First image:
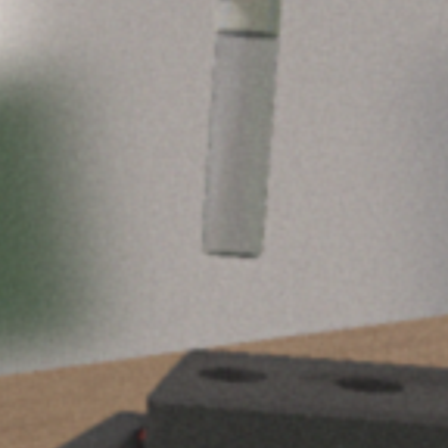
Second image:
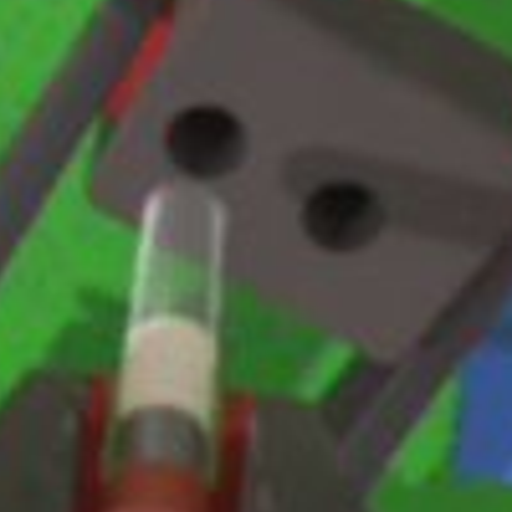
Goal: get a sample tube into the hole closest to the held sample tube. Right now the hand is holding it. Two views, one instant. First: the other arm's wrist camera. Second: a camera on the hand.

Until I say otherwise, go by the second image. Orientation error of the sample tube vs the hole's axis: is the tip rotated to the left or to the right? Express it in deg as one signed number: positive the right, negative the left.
-1
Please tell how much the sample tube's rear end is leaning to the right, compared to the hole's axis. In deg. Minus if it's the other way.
+1
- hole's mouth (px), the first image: (233, 375)
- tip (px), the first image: (231, 254)
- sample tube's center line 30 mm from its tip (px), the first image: (246, 52)
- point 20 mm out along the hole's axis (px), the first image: (240, 247)
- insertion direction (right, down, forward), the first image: [-0.06, 0.98, 0.18]
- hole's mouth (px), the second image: (206, 142)
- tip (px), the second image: (184, 211)
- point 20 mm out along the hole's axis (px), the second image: (197, 212)
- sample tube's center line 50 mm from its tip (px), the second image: (160, 449)
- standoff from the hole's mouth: 19 mm
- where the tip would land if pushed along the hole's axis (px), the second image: (194, 145)
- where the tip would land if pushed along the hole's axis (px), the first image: (224, 376)
